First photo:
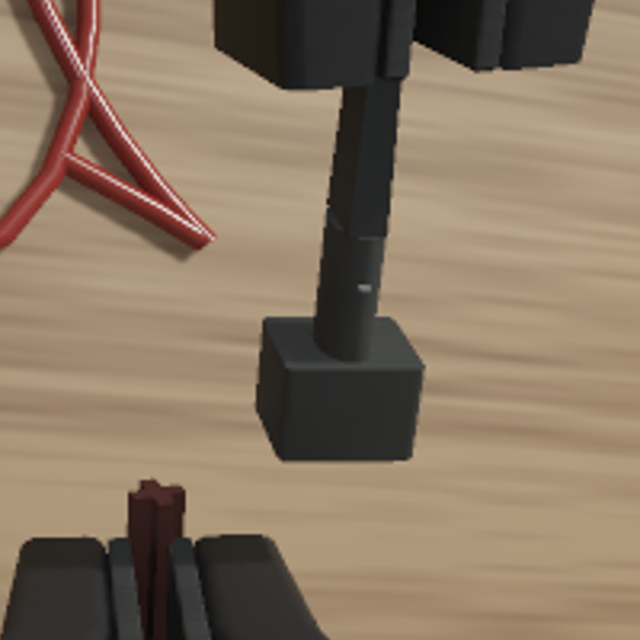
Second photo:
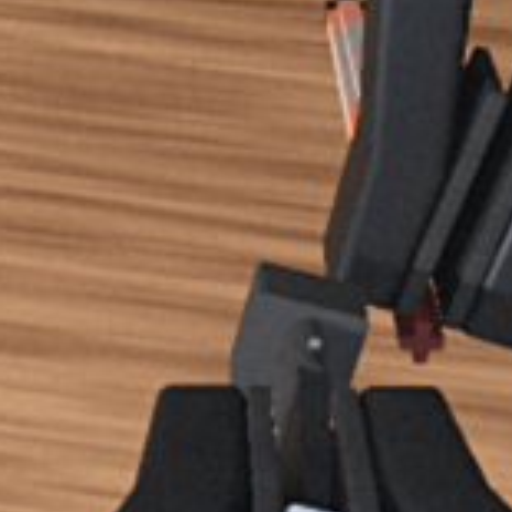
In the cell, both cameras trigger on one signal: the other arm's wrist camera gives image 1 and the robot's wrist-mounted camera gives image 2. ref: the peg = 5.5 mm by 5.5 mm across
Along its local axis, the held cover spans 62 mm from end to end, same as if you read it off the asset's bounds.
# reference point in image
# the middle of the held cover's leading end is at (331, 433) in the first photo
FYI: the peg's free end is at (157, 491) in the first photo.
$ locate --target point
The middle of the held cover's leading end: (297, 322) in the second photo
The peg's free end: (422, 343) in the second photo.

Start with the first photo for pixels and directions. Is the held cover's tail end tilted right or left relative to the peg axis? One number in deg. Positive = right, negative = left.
0.9
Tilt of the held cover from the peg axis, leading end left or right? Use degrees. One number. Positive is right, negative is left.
-0.9
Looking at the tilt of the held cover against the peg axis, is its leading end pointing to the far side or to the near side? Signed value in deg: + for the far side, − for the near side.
-0.6
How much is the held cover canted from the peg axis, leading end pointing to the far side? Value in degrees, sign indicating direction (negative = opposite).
-0.6
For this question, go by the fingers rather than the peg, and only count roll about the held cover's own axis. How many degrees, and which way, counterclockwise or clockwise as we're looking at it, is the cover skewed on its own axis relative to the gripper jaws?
14.0 degrees clockwise
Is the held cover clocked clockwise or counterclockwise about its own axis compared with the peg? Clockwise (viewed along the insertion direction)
clockwise
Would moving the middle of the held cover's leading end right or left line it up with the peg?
left
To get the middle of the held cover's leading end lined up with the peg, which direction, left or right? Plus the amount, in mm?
left, 16.5 mm
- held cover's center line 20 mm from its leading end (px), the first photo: (354, 236)
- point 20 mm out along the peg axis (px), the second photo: (439, 419)
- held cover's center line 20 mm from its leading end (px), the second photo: (301, 399)
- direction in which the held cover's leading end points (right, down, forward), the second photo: [0.02, -0.45, 0.89]
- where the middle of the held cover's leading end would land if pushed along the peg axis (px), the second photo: (295, 299)
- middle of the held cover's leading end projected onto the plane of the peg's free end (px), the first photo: (325, 494)
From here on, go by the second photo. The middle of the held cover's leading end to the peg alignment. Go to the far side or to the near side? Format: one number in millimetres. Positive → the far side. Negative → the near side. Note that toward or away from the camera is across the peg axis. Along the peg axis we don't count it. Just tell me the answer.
8.6
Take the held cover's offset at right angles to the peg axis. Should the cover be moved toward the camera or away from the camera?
away from the camera
